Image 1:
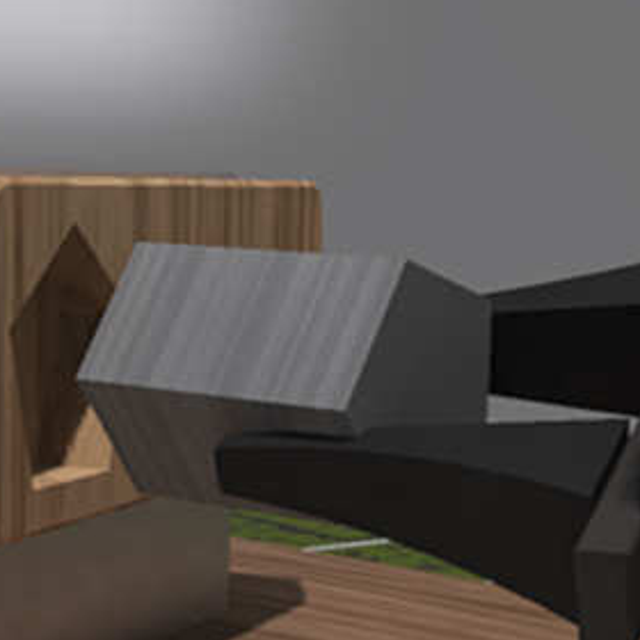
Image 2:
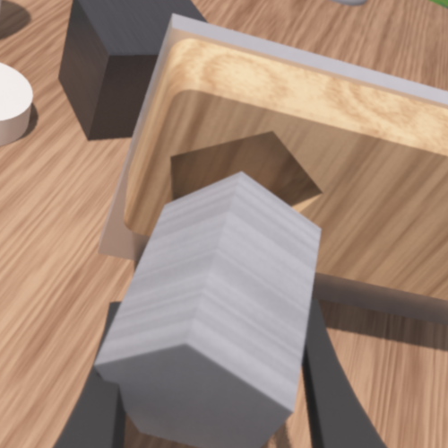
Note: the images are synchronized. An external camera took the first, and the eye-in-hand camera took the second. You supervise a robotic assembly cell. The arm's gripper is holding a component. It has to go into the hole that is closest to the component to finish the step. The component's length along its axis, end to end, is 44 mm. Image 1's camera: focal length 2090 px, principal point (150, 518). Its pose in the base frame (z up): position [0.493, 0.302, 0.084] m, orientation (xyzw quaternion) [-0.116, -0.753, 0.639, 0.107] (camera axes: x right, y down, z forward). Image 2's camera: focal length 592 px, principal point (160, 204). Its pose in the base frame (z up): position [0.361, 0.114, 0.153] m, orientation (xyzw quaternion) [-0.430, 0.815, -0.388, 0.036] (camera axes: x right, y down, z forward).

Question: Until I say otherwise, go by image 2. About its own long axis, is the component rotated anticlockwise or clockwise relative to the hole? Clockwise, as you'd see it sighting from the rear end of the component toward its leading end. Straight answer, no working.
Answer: anticlockwise

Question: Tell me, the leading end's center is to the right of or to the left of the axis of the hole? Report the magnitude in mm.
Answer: left, 1 mm

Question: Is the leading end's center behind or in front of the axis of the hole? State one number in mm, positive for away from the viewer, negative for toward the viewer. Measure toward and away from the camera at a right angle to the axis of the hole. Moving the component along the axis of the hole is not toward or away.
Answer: -1

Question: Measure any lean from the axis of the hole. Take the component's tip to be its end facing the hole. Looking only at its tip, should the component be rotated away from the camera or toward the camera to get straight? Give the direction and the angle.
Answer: Toward the camera, 5°
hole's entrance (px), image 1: (73, 365)
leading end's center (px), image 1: (163, 364)
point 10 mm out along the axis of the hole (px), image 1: (135, 369)
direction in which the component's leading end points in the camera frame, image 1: [-0.77, -0.13, 0.63]
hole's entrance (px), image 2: (238, 193)
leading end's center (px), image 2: (239, 235)
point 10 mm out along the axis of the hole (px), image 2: (241, 222)
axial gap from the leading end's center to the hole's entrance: 15 mm
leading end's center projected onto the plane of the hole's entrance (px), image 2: (236, 189)
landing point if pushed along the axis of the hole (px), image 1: (70, 359)

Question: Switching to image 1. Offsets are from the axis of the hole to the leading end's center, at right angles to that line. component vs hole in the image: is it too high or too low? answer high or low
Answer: high

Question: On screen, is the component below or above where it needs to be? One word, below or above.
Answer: above

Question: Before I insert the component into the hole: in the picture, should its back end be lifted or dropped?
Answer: Lifted

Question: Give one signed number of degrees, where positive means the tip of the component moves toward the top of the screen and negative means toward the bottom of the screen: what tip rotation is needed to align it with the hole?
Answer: -3
